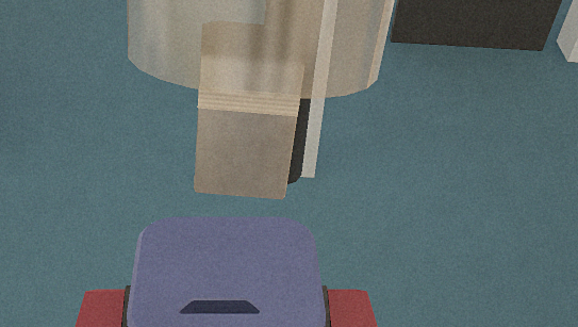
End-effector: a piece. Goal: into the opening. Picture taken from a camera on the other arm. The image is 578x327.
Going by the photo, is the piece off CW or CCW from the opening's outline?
It's off 2° CW.
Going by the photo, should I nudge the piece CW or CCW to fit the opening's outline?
Nudge it 2° CCW.
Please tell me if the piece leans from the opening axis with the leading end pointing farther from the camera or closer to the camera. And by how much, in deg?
closer, 10 degrees
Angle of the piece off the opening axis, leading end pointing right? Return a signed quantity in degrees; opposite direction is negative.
-4
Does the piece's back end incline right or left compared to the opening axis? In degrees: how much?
right, 4 degrees
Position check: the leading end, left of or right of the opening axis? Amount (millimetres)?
right, 2.4 mm
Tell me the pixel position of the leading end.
[239, 192]
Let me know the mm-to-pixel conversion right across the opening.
7.3
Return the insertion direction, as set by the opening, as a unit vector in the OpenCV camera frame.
[0.00, 0.70, 0.72]
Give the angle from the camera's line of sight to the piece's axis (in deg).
61 degrees
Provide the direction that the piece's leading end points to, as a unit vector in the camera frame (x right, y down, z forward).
[-0.08, 0.81, 0.58]
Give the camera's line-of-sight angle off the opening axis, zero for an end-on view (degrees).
40 degrees
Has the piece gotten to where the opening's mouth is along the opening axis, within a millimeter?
no
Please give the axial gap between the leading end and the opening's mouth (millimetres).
20.0 mm
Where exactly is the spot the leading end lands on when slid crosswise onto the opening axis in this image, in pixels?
[218, 191]
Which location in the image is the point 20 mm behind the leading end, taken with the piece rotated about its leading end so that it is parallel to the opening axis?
[242, 20]
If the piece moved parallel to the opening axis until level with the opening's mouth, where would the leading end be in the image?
[237, 306]
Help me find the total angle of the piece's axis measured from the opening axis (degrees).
11 degrees
